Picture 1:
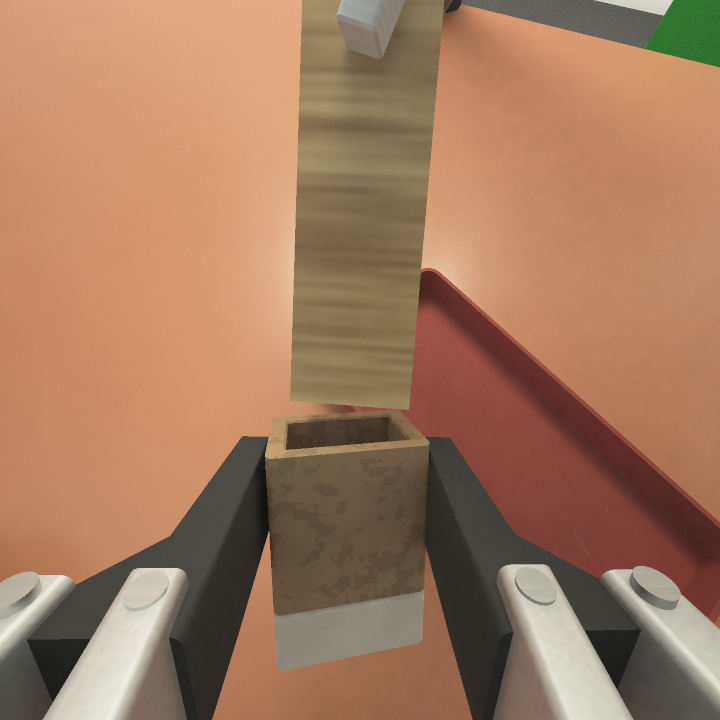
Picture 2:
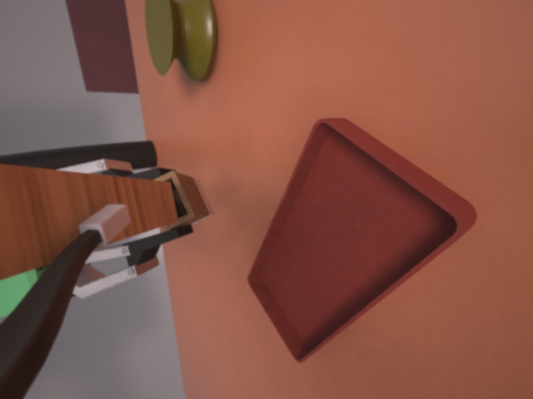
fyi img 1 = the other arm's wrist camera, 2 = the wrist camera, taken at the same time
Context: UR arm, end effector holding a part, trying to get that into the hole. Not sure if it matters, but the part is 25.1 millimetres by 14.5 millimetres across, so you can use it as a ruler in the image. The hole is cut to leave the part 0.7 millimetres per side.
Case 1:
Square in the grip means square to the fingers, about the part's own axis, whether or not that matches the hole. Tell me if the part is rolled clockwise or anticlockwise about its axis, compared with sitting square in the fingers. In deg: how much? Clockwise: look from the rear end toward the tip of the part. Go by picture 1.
anticlockwise, 10°

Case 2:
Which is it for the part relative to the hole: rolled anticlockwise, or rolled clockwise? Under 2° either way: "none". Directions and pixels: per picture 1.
clockwise

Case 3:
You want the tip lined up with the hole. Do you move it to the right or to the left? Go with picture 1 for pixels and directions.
left

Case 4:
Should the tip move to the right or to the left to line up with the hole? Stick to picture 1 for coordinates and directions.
left

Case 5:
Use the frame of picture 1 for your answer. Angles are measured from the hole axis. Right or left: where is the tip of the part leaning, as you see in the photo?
left

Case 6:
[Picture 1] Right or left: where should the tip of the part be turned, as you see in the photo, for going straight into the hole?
right
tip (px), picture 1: [351, 396]
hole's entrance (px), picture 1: [343, 429]
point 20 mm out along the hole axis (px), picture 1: [343, 345]
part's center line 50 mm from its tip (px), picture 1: [365, 164]
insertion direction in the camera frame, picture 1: [0.00, 0.98, 0.17]
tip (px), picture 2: [163, 203]
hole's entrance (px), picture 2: [168, 201]
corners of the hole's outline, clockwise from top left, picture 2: [149, 188], [171, 177], [187, 214], [166, 224]
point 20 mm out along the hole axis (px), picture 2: [153, 200]
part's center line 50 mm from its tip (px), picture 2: [112, 209]
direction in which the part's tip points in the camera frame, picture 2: [0.00, -0.03, 1.00]
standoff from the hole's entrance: 8.2 mm
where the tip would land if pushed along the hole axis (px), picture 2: [168, 203]
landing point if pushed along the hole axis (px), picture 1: [352, 430]

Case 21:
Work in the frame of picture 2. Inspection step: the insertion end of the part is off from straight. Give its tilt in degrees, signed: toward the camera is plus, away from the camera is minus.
-2°

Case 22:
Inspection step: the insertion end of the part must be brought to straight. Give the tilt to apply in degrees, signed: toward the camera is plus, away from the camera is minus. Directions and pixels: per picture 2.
2°

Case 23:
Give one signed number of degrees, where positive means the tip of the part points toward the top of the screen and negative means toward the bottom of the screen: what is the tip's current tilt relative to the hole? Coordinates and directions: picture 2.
3

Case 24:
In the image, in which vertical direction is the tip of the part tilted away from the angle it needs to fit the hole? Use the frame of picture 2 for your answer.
Up
